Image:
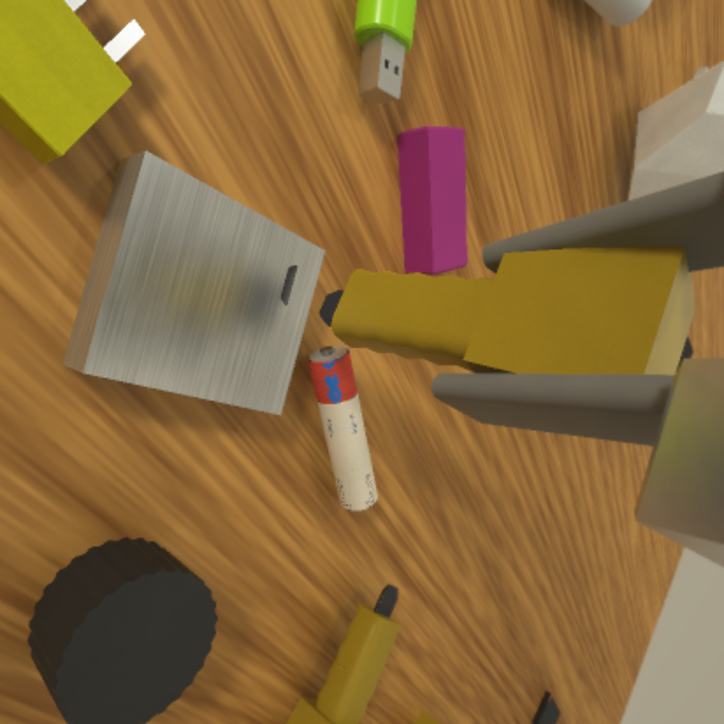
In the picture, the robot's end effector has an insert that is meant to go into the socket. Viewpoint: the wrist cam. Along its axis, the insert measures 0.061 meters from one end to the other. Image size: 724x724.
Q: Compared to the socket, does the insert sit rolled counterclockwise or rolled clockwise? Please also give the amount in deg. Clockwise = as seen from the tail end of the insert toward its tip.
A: clockwise, 11°

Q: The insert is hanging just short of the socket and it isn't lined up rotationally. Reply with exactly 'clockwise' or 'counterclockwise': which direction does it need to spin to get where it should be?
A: counterclockwise

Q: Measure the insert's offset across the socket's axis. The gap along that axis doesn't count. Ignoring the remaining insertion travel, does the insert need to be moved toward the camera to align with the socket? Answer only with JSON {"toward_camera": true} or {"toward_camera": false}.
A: {"toward_camera": true}

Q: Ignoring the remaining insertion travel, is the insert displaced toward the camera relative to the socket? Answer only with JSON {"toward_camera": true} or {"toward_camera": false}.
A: {"toward_camera": false}

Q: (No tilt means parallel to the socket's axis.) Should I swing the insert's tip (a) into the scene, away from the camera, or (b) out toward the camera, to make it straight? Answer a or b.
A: a

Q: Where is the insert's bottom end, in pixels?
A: [324, 304]

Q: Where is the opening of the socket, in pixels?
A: [288, 284]

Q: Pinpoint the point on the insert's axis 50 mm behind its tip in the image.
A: [580, 339]

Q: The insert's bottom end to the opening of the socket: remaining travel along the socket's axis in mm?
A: 8 mm

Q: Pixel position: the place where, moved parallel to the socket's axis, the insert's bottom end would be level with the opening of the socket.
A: [299, 302]

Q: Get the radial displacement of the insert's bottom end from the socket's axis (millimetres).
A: 5 mm
